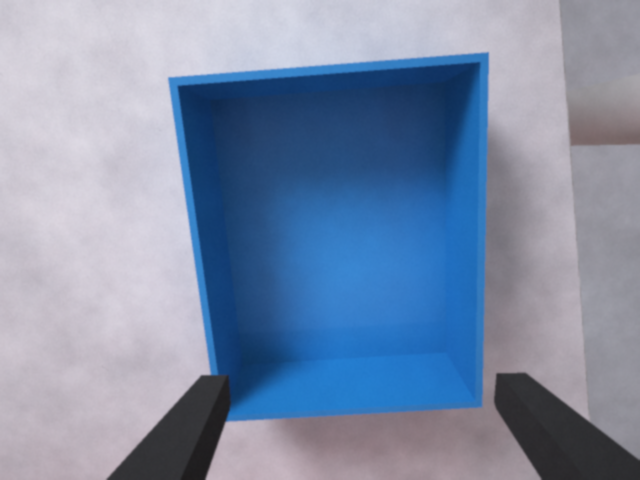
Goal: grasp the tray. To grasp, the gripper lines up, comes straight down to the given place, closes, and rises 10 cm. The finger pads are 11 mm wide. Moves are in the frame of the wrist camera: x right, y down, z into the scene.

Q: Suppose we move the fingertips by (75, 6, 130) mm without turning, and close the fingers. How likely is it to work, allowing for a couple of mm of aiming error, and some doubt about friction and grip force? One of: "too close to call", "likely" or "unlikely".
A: likely
